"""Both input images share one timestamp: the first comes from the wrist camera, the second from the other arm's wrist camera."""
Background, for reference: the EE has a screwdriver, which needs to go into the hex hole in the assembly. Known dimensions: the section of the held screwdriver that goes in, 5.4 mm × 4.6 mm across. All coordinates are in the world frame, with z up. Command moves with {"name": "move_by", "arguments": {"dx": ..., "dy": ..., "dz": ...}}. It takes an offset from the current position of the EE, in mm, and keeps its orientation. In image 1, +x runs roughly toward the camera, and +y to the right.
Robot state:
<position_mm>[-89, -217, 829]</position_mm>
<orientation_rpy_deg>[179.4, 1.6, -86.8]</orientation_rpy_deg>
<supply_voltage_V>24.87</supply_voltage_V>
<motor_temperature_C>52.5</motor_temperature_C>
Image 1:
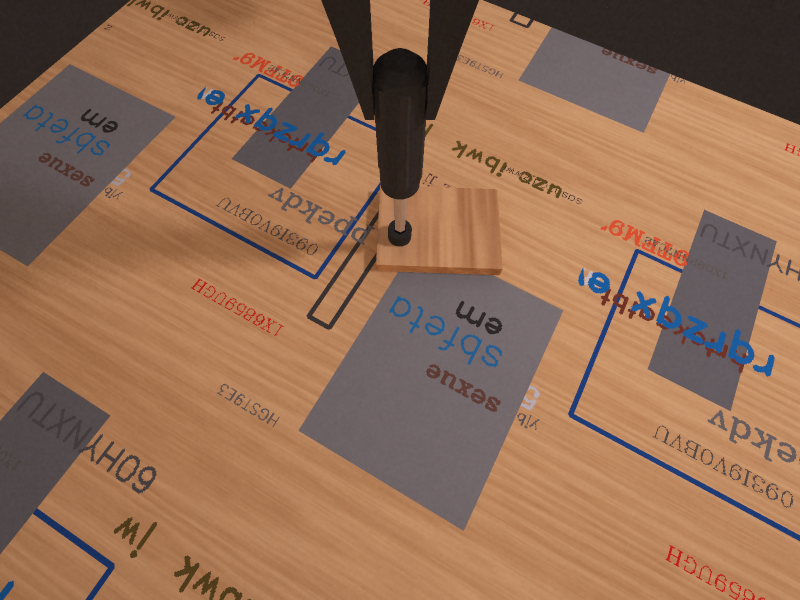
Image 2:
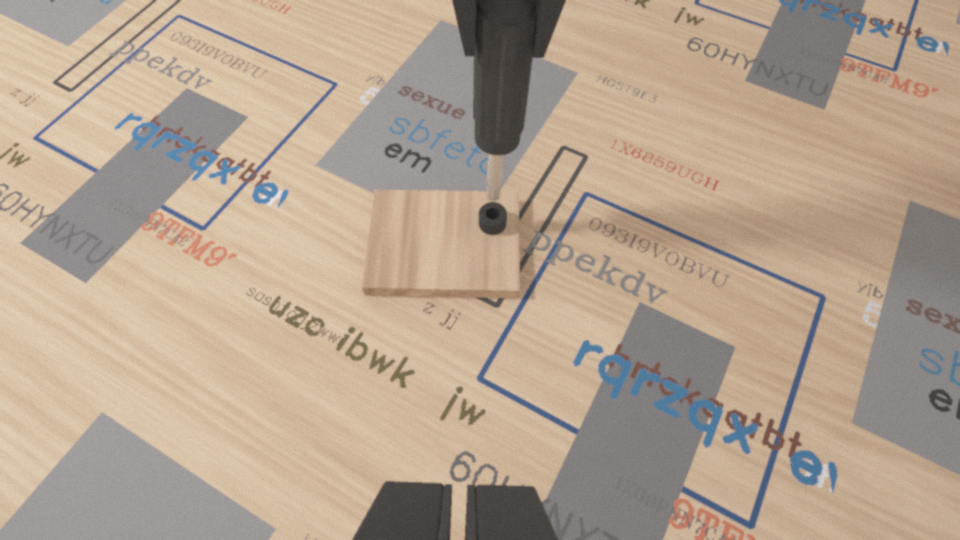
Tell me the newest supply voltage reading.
24.87 V
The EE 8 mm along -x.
{"name": "move_by", "arguments": {"dx": -8, "dy": 0, "dz": 0}}
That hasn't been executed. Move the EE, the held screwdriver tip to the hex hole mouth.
{"name": "move_by", "arguments": {"dx": -3, "dy": 0, "dz": -6}}
